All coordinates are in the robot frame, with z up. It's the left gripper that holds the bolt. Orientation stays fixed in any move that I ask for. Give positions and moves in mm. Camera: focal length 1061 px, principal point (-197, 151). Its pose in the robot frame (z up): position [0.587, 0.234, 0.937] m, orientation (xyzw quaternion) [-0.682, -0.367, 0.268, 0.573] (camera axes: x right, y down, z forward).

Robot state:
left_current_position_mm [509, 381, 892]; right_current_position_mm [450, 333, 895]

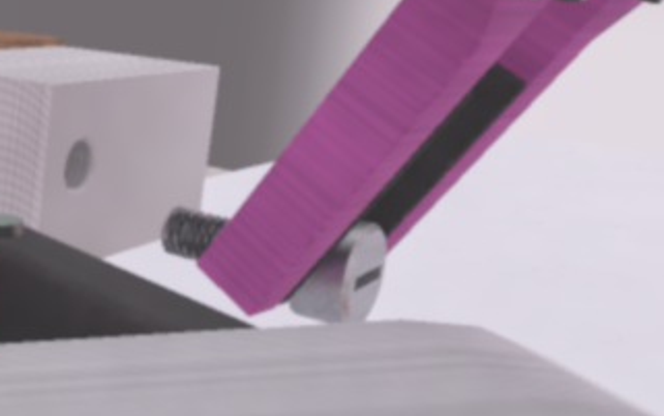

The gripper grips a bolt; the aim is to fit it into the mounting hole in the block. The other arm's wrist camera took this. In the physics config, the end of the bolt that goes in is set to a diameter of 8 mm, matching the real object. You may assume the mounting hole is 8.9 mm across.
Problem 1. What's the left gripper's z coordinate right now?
892
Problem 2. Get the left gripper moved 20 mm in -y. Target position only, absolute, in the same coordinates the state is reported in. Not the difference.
[509, 361, 892]
